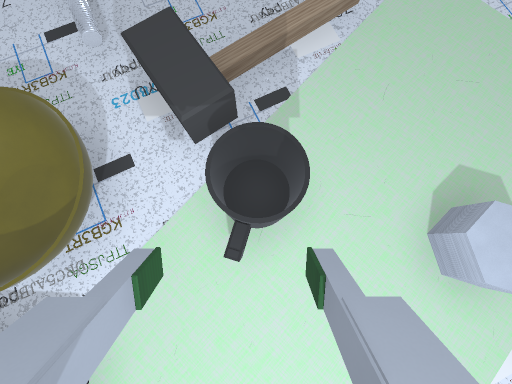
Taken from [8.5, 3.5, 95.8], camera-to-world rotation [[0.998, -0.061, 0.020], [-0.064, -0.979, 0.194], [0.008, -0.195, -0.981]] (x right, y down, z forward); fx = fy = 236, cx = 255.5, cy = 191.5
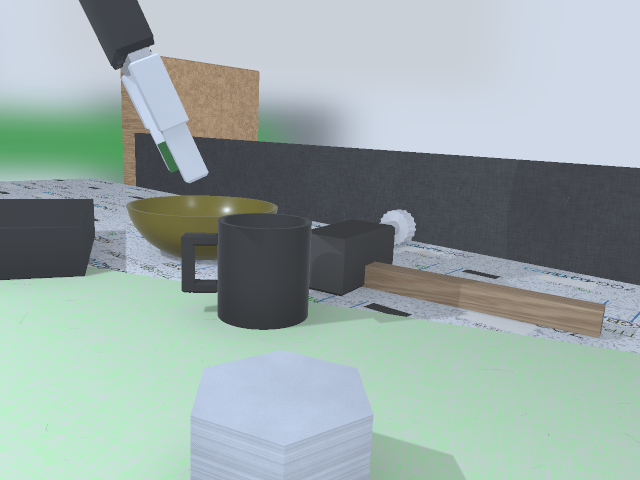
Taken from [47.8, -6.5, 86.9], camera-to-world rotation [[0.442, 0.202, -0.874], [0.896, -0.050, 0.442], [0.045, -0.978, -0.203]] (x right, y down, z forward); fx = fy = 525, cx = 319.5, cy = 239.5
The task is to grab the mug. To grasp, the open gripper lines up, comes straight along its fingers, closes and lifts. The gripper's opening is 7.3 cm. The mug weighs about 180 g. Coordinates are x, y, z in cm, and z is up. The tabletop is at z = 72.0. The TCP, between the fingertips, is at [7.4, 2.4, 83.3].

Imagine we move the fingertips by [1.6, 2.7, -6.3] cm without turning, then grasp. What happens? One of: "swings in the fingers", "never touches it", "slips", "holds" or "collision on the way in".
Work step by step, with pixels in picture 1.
Open fingertips: [213, 217] and [305, 217]
Their height above the table: 5.0 cm
Way in: clear.
The fingers overlap it by 2.8 cm from their tips.
Width at the pads: 5.3 cm
Once gripped, the pads press on it head-on.
Weight: about 180 g
Center of mass: [254, 191]
The pads can hold that.
Answer: holds
